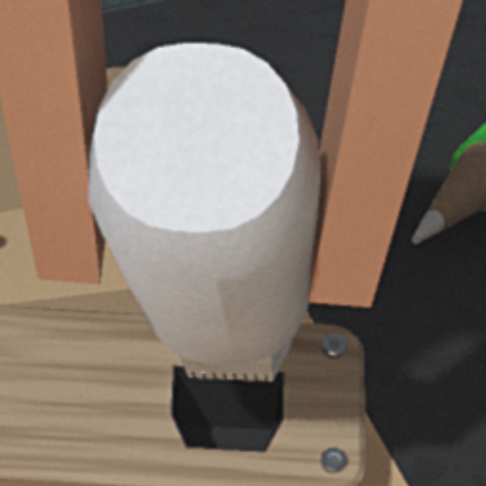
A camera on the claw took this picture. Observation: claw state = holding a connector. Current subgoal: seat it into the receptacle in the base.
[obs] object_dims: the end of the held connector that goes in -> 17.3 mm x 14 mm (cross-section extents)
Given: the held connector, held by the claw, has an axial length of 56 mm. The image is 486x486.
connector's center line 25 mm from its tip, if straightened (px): x=246, y=194
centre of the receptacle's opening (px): x=227, y=408
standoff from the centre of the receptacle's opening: 0.0208 m
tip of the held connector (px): x=233, y=329
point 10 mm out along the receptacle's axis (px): x=230, y=372
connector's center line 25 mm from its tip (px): x=221, y=269
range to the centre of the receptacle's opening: 16.0 cm
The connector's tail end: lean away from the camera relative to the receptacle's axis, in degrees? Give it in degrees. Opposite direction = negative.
-22
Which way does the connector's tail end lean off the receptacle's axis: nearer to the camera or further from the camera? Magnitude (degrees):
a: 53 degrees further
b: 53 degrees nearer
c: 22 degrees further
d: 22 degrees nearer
d
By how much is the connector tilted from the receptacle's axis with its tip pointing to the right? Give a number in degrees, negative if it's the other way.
5
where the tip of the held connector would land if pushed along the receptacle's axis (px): x=226, y=410
